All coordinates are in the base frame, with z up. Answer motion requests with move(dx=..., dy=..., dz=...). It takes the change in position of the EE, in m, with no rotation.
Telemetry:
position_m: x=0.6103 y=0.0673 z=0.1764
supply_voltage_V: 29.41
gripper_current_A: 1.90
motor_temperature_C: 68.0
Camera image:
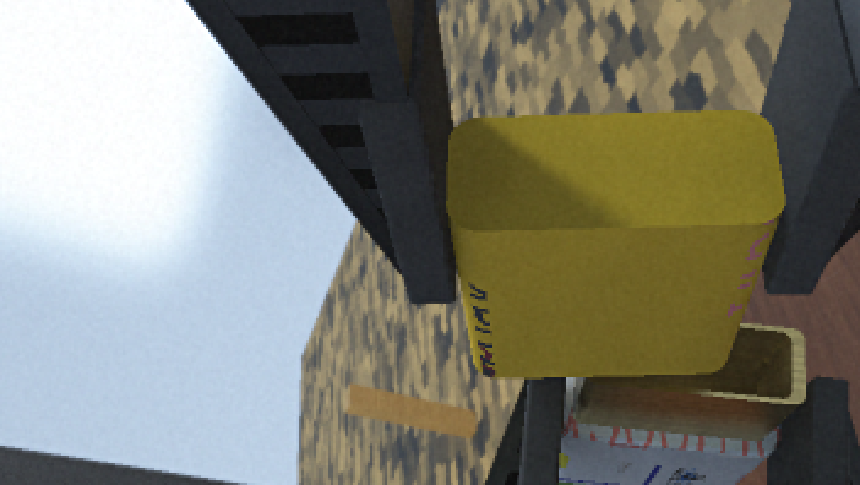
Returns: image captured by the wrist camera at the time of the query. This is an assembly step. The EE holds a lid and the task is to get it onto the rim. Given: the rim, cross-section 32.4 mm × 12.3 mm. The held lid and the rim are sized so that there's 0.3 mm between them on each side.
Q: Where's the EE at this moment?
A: x=0.6103 y=0.0673 z=0.1764
